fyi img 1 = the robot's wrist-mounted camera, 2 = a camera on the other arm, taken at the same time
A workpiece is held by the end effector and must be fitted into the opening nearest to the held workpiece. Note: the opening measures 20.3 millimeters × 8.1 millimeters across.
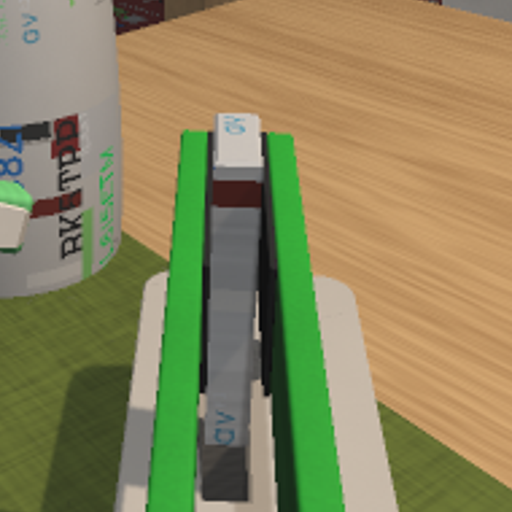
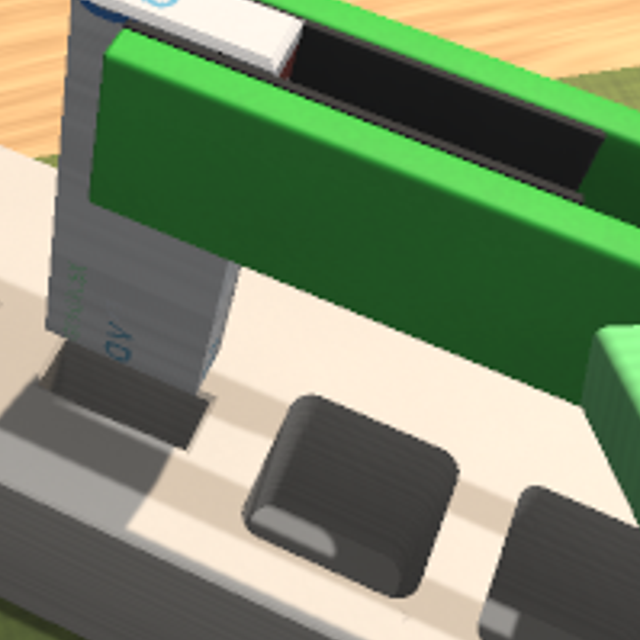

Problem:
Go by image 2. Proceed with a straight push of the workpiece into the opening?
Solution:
Yes. It's lined up and straight, so slide it straight in.

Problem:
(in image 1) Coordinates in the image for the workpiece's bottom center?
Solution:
(226, 411)

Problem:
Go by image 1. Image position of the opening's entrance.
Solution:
(224, 458)

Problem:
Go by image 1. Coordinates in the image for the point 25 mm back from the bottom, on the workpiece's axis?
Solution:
(231, 289)

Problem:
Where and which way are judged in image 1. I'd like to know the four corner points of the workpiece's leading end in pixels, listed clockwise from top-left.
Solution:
(210, 378), (242, 380), (244, 446), (208, 444)

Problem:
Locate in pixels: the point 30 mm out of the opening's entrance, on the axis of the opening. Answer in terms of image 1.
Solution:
(230, 317)

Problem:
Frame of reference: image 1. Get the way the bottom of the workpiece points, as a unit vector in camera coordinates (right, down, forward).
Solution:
[0.00, 0.92, 0.38]

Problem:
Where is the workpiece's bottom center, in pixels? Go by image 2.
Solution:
(132, 342)

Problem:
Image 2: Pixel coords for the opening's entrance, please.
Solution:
(124, 390)

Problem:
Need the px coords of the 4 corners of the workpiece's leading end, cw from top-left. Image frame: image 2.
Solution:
(74, 295), (211, 354), (191, 392), (52, 330)

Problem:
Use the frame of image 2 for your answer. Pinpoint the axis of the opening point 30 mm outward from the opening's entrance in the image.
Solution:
(150, 240)

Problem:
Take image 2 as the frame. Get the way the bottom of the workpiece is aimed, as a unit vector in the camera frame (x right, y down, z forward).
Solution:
[-0.09, 0.61, 0.79]

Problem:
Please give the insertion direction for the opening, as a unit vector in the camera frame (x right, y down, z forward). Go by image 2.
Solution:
[-0.09, 0.61, 0.79]

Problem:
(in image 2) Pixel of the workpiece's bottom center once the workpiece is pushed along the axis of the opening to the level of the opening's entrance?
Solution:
(124, 390)

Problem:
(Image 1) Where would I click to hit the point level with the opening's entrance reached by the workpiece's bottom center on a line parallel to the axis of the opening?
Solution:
(224, 458)
